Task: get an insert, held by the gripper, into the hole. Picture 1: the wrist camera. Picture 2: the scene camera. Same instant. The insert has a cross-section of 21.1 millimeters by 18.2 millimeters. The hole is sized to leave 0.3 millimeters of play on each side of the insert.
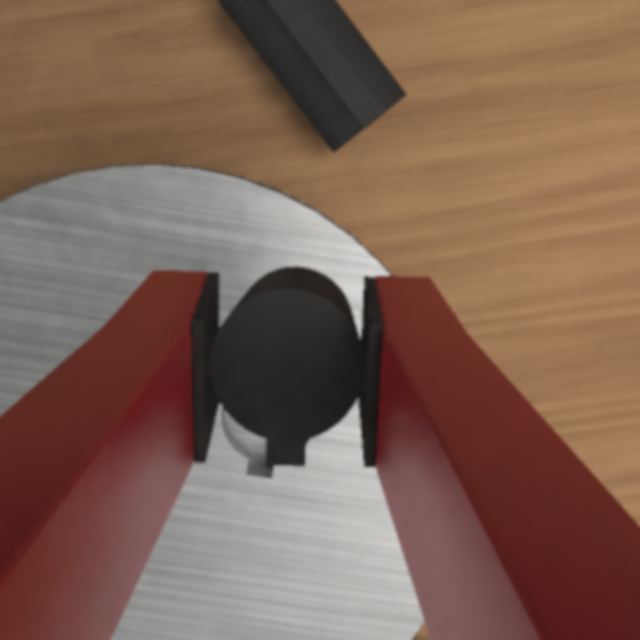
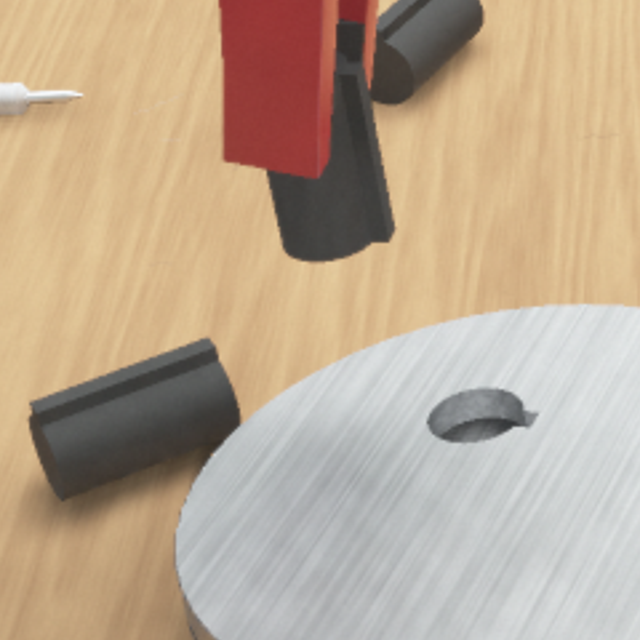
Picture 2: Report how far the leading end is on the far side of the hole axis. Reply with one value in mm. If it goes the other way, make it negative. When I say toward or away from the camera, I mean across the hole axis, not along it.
14

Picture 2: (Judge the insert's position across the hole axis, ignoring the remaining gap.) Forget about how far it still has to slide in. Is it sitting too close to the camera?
No

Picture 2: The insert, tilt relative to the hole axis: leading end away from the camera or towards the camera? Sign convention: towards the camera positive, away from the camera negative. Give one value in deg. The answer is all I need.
0

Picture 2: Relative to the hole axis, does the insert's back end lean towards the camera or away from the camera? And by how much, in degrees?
0°

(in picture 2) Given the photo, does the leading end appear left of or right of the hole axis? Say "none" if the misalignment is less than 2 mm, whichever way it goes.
Left

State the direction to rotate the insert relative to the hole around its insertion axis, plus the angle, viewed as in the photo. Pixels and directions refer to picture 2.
clockwise, 7°

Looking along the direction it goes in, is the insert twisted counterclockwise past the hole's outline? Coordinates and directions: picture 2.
Yes.
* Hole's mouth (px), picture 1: (268, 417)
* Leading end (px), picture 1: (295, 324)
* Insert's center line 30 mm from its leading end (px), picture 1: (289, 357)
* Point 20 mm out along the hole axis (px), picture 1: (262, 444)
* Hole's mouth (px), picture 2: (475, 415)
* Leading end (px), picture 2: (330, 237)
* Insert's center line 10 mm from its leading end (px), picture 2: (321, 192)
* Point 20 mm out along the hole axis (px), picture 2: (461, 329)
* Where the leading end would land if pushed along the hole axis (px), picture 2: (362, 398)
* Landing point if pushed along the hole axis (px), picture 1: (299, 297)
